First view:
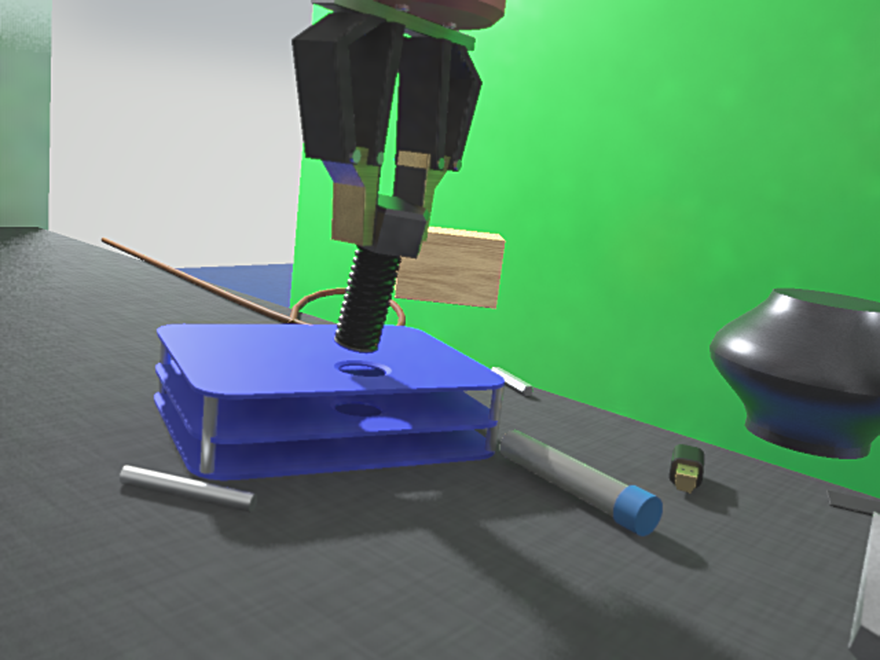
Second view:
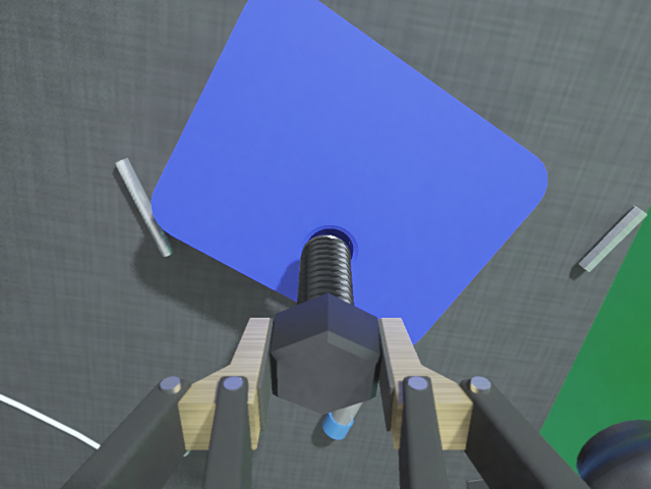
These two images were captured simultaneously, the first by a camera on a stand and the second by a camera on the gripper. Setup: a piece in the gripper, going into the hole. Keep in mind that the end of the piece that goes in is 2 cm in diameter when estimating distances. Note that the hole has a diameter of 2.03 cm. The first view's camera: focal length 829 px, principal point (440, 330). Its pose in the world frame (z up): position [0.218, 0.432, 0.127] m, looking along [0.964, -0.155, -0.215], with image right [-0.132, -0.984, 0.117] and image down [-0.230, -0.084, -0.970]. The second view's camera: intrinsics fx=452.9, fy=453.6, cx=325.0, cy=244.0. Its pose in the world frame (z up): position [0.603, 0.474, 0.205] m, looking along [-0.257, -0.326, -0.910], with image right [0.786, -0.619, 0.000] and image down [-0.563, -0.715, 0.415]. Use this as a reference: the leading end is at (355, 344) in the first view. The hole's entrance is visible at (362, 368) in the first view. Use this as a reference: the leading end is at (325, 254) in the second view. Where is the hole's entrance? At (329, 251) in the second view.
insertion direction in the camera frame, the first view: [-0.12, 0.97, 0.21]

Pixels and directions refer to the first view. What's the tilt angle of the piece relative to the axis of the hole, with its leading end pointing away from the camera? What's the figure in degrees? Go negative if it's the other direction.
6
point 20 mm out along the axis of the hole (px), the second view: (330, 274)
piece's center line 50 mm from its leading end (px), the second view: (325, 349)
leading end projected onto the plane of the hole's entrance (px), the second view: (325, 244)

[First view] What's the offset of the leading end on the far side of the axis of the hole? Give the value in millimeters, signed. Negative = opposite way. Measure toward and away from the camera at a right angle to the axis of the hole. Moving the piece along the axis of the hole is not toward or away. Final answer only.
1

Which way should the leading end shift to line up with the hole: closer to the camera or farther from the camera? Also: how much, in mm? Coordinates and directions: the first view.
closer, 1 mm
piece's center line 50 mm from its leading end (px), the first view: (384, 230)
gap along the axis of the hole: 10 mm
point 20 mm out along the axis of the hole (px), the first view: (367, 321)
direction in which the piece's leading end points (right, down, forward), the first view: [-0.26, 0.92, 0.30]
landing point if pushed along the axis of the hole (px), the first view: (353, 366)

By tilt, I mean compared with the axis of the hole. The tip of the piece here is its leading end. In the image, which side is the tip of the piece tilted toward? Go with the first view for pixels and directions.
Left

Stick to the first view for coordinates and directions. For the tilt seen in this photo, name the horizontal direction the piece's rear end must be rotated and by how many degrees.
Left, 8°
